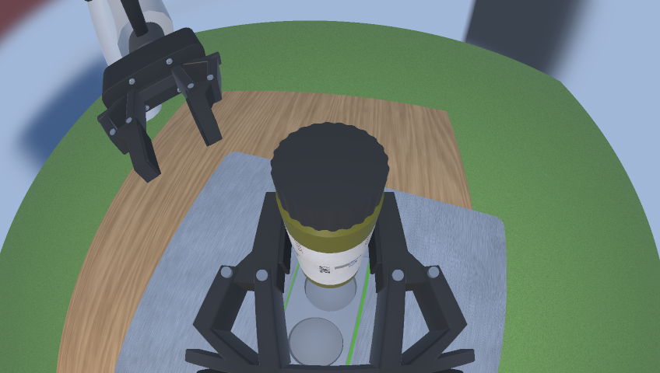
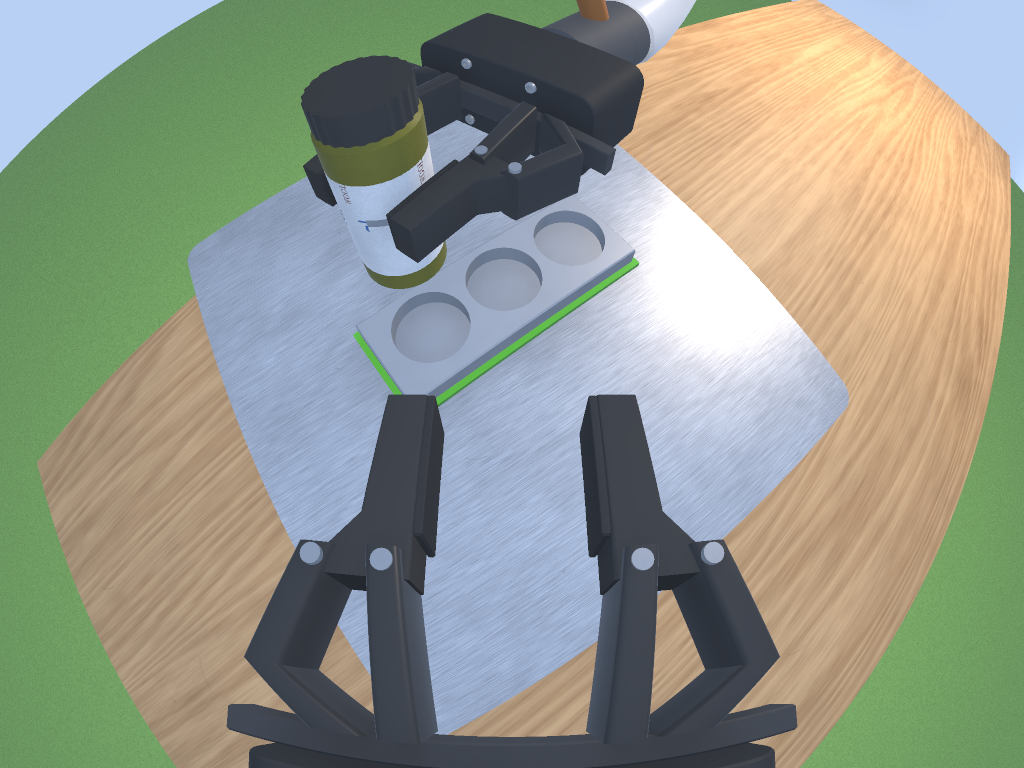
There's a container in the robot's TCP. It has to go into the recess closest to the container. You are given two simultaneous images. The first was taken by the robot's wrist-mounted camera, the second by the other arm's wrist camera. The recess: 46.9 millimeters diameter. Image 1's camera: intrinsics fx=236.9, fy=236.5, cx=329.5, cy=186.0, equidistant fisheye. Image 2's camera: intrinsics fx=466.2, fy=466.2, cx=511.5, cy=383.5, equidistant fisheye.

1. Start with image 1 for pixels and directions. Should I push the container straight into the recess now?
Yes. It's lined up and straight, so push it straight in.
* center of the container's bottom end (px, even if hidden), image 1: (330, 260)
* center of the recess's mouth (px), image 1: (330, 286)
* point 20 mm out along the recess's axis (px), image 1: (330, 281)
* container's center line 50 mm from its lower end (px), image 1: (330, 224)
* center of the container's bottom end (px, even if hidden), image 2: (406, 256)
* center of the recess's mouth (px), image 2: (430, 325)
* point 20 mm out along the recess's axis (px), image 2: (425, 308)
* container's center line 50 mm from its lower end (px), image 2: (382, 177)
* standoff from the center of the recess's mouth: 69.5 mm
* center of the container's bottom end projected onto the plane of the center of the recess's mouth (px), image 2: (428, 328)
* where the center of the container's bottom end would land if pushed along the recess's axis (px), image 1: (330, 283)
